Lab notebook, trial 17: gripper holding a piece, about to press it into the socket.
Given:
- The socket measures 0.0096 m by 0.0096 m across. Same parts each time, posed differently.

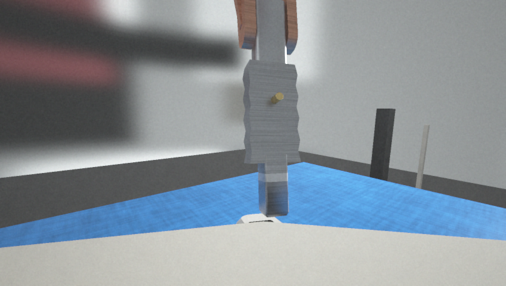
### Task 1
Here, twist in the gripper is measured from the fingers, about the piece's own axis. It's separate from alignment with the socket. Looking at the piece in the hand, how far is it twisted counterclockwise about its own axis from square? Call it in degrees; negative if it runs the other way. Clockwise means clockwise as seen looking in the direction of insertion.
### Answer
0.0
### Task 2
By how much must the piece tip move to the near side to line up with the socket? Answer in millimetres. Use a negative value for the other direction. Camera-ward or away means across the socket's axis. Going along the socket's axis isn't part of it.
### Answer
0.9
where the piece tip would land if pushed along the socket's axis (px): (273, 223)
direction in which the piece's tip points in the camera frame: [0.02, 1.00, -0.07]
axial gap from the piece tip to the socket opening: 3.7 mm

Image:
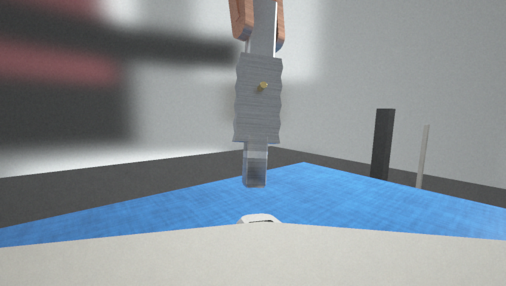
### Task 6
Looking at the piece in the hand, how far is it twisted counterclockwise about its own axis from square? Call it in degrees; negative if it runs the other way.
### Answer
-21.3
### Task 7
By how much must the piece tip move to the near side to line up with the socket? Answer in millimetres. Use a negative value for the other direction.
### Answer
12.9
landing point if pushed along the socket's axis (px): (254, 215)
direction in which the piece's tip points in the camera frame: [-0.05, 1.00, -0.05]
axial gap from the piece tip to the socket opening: 12.5 mm

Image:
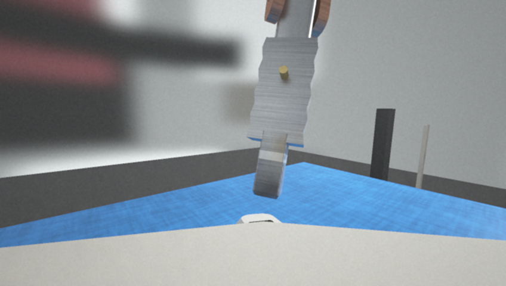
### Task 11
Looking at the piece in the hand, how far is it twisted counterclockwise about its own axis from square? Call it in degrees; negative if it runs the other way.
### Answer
-28.8
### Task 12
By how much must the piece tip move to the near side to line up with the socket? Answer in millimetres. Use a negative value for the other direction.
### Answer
-4.9
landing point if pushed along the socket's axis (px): (267, 229)
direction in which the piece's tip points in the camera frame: [-0.17, 0.98, -0.09]
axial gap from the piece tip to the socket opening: 11.5 mm

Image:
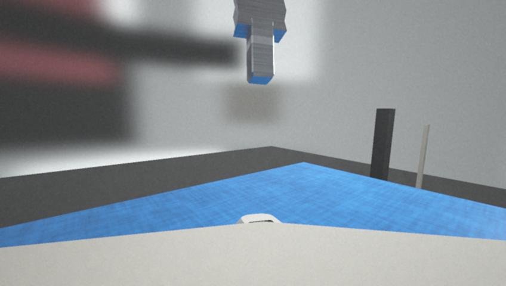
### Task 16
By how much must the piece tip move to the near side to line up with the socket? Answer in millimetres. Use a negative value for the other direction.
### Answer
0.0
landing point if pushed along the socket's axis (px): (263, 224)
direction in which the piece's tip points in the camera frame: [0.01, 1.00, -0.08]
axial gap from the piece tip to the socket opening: 55.5 mm
